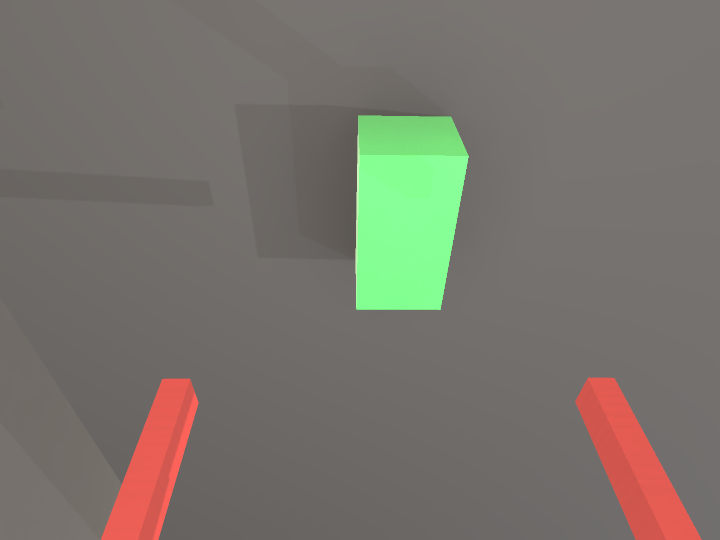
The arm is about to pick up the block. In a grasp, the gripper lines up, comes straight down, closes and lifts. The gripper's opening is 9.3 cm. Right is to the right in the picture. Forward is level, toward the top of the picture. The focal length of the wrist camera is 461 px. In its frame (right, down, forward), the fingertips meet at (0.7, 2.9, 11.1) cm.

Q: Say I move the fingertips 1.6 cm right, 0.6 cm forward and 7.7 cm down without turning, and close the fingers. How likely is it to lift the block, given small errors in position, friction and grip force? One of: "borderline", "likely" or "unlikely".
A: likely

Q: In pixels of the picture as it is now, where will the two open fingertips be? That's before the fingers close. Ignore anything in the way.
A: (290, 200) and (546, 202)
